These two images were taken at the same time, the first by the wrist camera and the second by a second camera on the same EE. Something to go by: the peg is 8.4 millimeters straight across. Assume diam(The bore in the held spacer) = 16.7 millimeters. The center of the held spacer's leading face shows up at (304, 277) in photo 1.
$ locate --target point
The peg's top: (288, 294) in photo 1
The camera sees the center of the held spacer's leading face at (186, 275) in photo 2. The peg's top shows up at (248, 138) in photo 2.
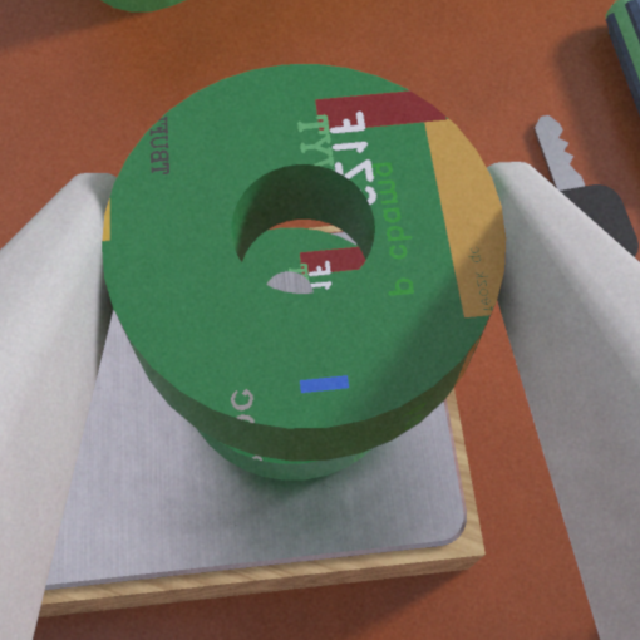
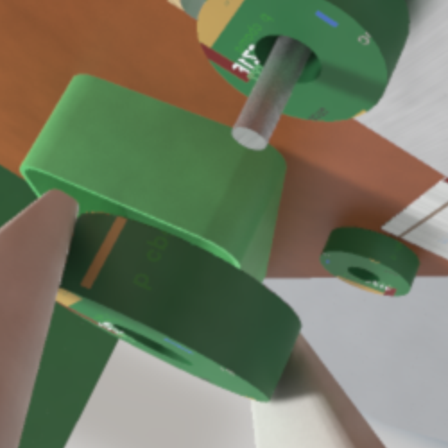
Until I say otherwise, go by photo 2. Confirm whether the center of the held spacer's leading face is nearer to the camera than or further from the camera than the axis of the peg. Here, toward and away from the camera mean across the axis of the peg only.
Nearer
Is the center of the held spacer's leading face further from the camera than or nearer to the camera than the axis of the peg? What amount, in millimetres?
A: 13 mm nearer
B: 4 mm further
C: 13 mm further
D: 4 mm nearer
A
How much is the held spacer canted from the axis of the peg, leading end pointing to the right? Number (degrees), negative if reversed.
0
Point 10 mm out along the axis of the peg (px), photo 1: (287, 271)
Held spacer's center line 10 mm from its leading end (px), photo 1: (303, 243)
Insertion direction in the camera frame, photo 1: [0.02, 0.50, 0.87]
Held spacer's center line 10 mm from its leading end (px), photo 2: (163, 322)
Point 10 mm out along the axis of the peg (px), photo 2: (230, 175)
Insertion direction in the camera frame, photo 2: [0.44, -0.86, 0.24]
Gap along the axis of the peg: 38 mm
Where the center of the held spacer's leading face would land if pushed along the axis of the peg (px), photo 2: (265, 114)
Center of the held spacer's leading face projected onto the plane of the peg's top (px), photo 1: (306, 366)
